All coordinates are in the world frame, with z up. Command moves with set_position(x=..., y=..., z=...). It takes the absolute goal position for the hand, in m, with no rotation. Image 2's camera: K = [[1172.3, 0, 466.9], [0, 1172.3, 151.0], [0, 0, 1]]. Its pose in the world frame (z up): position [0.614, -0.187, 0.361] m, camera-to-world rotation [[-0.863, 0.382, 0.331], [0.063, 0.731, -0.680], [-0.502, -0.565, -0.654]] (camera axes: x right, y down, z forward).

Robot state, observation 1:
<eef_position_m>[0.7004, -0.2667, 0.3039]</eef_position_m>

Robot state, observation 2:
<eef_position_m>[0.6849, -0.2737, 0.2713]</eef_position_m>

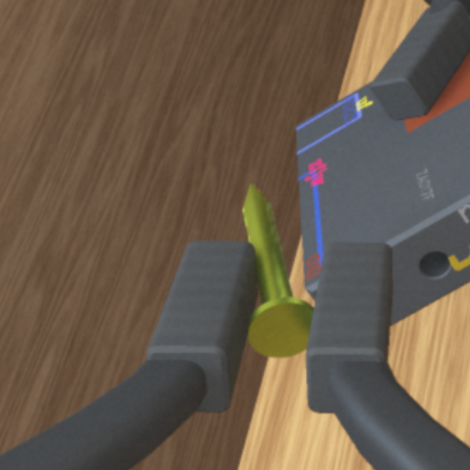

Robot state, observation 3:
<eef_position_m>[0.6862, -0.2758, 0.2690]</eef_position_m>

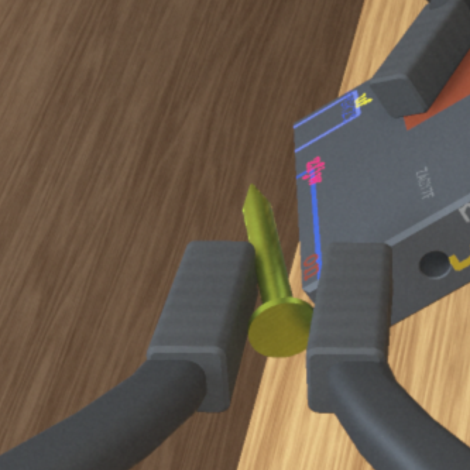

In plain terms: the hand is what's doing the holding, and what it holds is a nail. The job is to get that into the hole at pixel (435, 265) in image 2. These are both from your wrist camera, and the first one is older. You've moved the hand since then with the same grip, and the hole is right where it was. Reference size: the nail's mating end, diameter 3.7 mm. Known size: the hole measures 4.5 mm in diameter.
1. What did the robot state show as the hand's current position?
[0.6862, -0.2758, 0.2690]

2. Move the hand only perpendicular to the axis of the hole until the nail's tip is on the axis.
set_position(x=0.6736, y=-0.2724, z=0.2426)

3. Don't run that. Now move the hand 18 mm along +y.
set_position(x=0.6862, y=-0.2578, z=0.2690)
